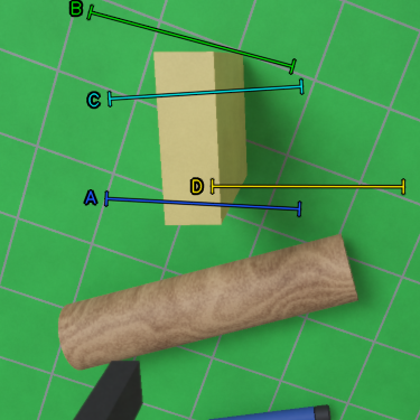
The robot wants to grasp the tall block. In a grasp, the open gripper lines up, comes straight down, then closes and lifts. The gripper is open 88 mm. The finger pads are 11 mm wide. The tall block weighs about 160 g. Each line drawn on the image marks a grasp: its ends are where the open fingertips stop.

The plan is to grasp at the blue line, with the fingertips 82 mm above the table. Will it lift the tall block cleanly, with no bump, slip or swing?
Yes.
